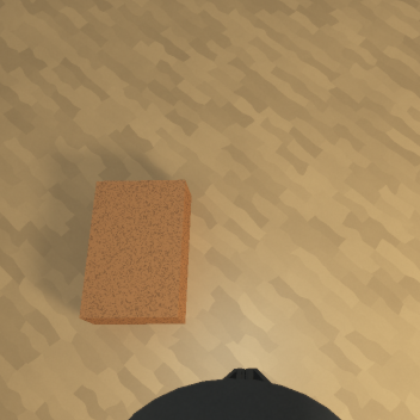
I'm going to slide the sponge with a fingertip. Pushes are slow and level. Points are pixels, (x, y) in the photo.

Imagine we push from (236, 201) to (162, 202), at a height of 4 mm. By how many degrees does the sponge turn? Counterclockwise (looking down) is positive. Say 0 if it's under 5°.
27
